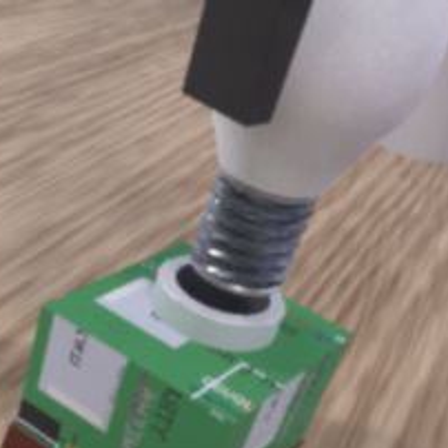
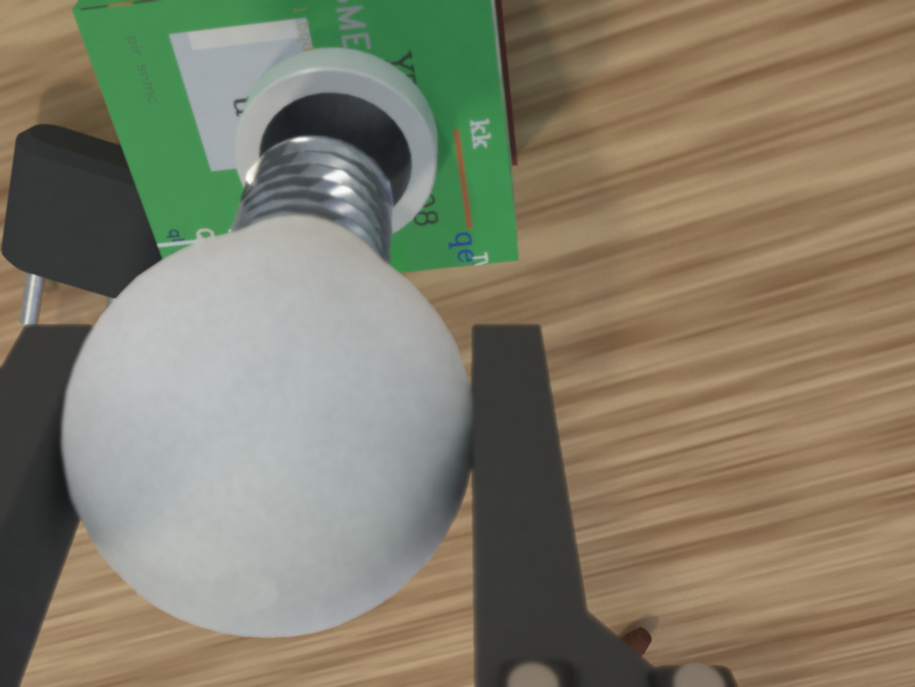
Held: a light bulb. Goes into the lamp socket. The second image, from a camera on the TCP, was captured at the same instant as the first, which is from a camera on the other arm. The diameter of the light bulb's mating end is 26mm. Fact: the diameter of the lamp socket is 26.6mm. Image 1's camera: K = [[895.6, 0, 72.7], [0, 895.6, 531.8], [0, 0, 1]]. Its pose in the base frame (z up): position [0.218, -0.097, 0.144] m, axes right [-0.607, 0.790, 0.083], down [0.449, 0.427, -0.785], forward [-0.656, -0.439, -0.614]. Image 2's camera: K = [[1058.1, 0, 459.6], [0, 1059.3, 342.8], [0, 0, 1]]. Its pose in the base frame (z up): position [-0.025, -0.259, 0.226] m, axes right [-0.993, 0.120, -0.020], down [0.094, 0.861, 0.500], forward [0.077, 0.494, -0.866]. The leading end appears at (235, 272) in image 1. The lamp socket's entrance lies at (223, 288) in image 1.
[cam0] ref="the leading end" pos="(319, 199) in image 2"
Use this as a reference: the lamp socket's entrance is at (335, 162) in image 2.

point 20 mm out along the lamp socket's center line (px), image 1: (248, 217)
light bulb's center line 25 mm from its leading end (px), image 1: (270, 177)
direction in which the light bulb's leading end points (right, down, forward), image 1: [-0.21, 0.71, 0.67]
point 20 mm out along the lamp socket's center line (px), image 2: (324, 225)
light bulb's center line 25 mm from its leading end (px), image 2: (303, 285)
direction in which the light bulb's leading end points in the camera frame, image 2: [0.00, -0.63, 0.78]
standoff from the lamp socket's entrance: 7 mm
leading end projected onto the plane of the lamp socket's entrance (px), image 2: (323, 179)
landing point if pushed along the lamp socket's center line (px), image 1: (226, 296)

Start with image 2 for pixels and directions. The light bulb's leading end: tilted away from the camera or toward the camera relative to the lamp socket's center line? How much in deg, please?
1° away

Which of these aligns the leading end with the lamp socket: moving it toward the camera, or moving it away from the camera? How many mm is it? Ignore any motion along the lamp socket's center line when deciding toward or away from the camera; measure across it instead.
4 mm toward

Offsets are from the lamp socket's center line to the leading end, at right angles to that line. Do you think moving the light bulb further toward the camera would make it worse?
No

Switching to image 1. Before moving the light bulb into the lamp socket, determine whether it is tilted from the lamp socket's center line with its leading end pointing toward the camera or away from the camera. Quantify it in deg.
0°

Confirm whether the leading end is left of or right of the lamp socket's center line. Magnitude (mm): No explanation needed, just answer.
2 mm right

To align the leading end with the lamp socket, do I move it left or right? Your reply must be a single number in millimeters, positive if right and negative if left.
-2
